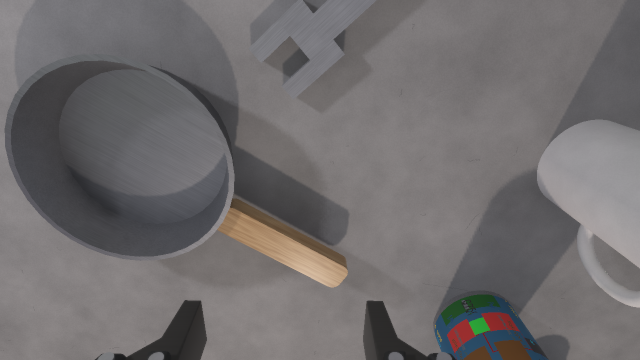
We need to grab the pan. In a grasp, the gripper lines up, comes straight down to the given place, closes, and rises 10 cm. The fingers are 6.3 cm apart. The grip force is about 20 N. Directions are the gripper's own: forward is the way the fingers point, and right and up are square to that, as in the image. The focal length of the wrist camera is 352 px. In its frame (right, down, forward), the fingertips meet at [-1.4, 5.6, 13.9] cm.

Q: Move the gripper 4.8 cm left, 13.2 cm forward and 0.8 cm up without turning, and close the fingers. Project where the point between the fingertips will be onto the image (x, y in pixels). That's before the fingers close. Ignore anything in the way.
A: [232, 171]

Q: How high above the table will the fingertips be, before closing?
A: 0.8 cm

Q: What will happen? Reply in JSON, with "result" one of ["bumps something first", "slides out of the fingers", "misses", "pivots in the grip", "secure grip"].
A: {"result": "pivots in the grip"}
